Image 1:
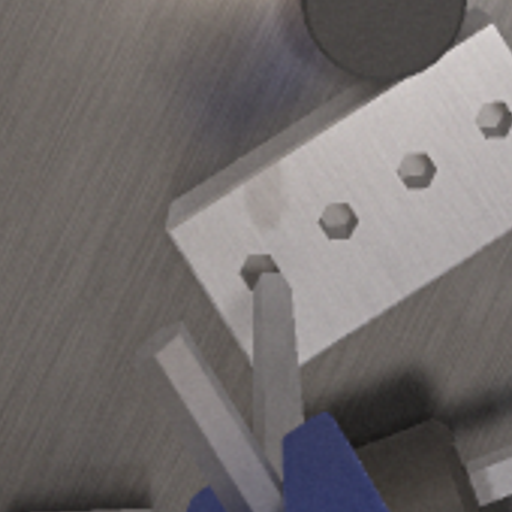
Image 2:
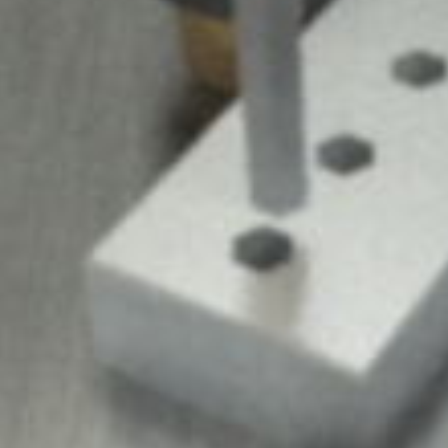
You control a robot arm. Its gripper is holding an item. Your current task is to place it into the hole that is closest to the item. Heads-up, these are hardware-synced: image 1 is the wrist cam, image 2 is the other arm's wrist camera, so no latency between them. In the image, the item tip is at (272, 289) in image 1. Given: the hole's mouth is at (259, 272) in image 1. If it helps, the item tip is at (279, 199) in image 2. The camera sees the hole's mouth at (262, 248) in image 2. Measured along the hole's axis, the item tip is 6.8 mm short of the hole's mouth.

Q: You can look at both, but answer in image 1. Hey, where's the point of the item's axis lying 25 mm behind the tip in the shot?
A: (274, 349)
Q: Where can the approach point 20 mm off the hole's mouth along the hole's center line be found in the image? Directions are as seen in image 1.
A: (260, 315)
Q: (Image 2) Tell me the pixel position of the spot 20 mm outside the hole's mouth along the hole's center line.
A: (252, 107)
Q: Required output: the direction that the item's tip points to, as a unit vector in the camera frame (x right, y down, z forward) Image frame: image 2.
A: [-0.02, 0.73, 0.69]
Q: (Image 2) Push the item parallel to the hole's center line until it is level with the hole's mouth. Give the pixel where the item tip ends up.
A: (282, 244)
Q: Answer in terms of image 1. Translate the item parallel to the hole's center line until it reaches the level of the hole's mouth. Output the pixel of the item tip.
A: (271, 275)
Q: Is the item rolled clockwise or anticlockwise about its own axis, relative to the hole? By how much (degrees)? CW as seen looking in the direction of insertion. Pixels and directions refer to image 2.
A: 0°
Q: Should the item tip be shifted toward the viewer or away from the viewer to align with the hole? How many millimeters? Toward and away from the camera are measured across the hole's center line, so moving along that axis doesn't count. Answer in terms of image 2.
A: 0.4 mm toward
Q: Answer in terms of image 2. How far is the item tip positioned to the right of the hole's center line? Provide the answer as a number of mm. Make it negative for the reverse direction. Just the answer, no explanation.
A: 2.2
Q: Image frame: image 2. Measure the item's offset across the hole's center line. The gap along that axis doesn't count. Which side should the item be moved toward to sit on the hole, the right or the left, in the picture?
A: left
